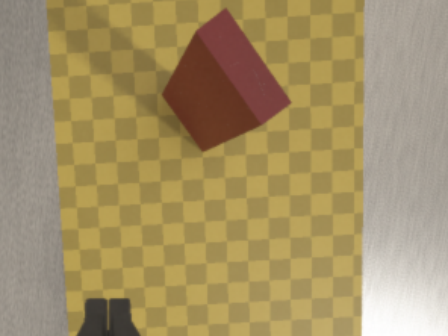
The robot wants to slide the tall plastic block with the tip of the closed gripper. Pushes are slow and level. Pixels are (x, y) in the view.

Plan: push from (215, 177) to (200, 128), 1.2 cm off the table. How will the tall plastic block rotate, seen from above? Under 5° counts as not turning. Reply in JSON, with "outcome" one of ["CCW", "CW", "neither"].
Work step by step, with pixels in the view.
In the view, it goes mostly up.
The center of mass is at (211, 97). Projected to the push's height, it's at (195, 113).
The push's line passes through the center of mass.
Pushing up, through the center of mass, slides it with almost no turn.
Answer: {"outcome": "neither"}
